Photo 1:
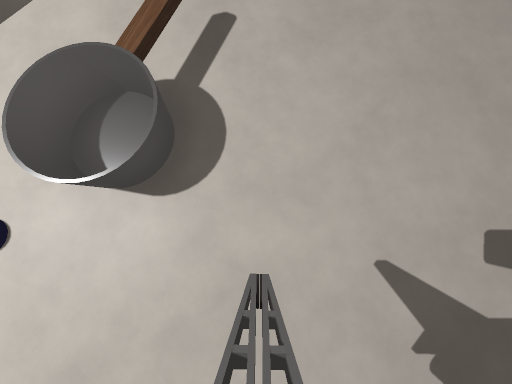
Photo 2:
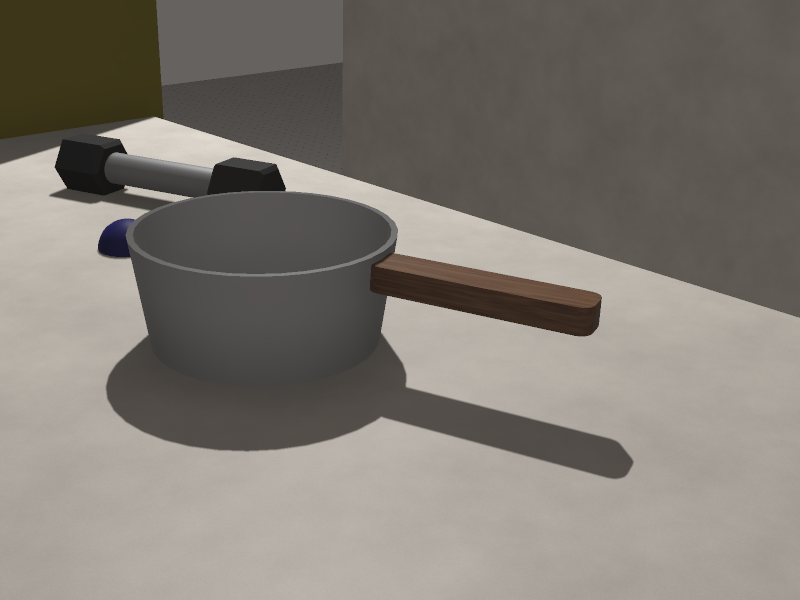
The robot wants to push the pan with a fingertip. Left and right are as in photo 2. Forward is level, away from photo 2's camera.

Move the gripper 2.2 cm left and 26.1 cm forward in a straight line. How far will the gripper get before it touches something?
All the way
